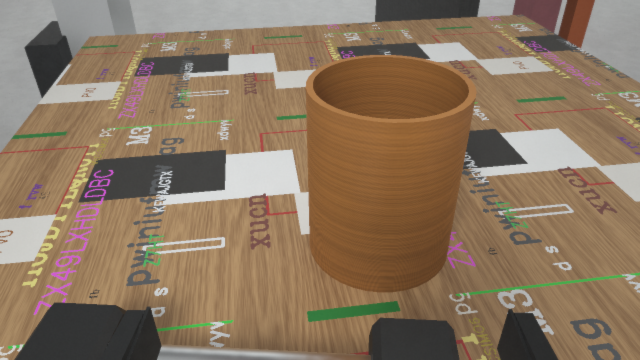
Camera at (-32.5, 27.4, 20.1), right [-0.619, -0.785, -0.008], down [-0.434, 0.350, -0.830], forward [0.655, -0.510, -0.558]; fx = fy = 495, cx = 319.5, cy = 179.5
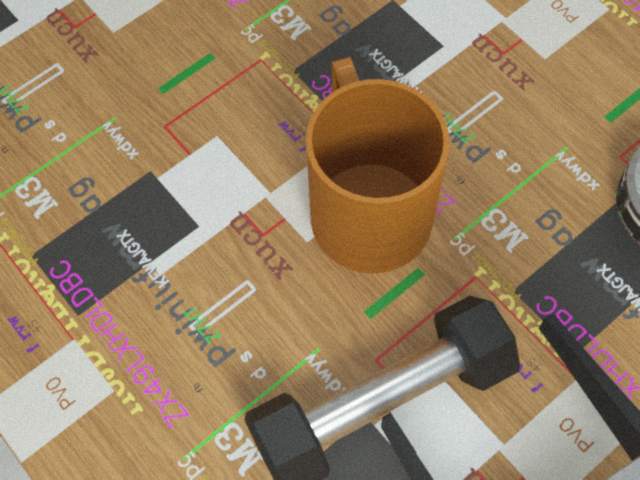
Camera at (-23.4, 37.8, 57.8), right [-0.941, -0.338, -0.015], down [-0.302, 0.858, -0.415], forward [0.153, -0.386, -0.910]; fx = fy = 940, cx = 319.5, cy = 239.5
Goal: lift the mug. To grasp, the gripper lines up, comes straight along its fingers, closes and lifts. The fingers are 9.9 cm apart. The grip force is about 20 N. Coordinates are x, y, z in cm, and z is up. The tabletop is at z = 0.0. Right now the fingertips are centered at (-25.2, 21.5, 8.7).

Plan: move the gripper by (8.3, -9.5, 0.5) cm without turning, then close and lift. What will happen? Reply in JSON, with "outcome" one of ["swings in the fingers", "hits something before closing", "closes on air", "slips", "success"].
{"outcome": "success"}

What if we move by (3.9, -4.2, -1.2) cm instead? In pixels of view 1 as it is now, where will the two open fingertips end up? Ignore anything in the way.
(222, 230) and (473, 231)

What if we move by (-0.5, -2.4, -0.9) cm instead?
(239, 316) and (555, 318)
